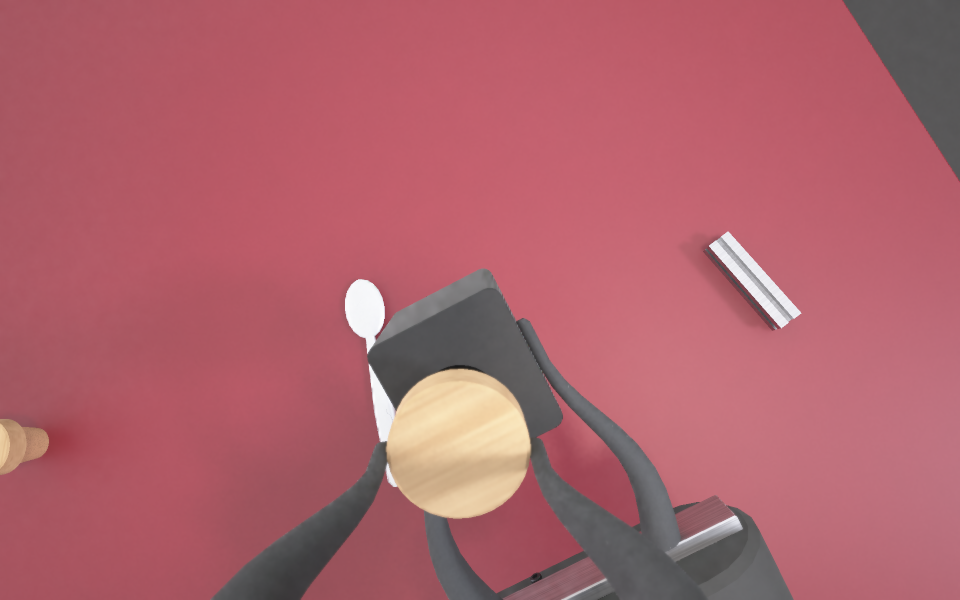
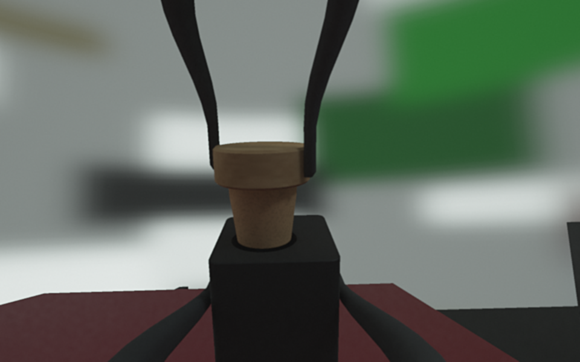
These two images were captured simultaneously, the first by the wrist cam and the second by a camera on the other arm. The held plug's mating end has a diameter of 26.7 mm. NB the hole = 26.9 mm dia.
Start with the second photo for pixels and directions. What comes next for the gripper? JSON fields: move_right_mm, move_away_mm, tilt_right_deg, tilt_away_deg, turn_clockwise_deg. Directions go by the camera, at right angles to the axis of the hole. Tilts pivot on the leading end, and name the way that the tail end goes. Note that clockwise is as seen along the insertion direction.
{"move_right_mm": -0.1, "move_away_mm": 0.0, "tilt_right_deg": 0, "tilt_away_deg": -1, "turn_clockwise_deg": 0}
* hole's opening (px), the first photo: [460, 405]
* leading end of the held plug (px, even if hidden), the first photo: [460, 405]
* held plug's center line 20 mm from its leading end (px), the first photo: [459, 427]
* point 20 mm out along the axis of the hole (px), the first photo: [459, 428]
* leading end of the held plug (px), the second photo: [264, 237]
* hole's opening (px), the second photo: [264, 238]
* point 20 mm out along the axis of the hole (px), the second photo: [262, 191]
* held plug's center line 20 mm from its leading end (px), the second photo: [263, 190]
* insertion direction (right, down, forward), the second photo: [0.01, 0.98, 0.22]
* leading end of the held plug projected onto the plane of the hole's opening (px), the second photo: [264, 238]
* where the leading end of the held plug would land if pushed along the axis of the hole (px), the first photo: [460, 404]

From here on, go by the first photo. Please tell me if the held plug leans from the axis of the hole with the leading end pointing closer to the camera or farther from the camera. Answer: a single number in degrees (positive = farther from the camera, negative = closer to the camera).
0.8

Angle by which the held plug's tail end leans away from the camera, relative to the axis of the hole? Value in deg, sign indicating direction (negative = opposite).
-0.8
